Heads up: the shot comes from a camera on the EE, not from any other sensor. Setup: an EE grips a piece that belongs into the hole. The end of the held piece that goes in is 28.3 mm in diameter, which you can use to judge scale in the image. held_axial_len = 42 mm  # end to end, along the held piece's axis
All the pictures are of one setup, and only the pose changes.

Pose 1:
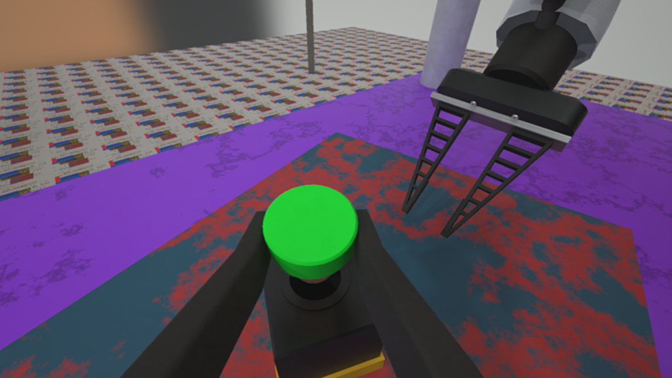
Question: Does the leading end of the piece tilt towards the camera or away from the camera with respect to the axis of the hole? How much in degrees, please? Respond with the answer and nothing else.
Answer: away, 13.1°
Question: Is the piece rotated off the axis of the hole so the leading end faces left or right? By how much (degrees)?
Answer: right, 0.8°
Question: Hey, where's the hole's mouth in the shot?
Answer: (315, 276)
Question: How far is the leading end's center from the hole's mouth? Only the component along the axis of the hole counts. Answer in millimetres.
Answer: 12.6 mm

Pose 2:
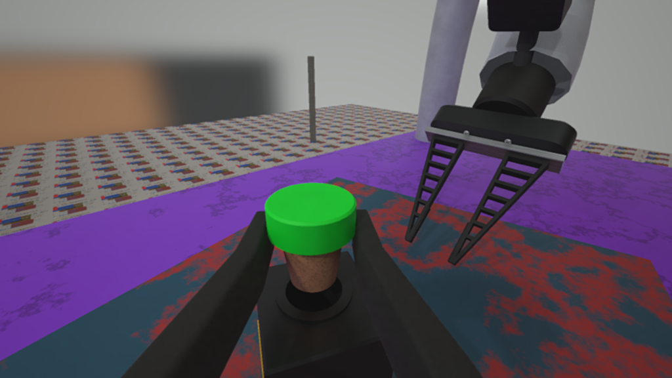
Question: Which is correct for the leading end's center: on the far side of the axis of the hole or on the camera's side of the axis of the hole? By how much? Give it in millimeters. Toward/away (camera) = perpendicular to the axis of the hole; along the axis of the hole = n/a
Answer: 0.0 mm
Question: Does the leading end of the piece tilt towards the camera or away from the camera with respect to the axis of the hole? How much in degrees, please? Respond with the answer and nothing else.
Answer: 0.0°
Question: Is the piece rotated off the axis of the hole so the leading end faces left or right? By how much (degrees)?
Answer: 0.0°
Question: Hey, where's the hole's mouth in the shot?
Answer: (314, 288)
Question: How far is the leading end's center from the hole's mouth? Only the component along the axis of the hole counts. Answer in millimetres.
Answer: 8.7 mm

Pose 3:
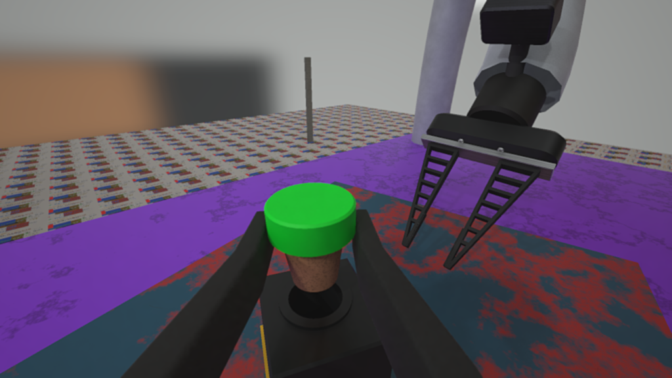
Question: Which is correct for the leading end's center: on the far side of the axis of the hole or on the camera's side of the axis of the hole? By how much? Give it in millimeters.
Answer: camera's side, 2.9 mm
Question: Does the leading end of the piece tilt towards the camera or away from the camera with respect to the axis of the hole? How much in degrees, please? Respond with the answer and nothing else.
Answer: away, 1.4°
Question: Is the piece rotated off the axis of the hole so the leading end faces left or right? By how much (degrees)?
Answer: right, 1.6°
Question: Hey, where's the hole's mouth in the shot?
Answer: (315, 296)
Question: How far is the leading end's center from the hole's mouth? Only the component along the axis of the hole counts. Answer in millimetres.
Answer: 17.2 mm
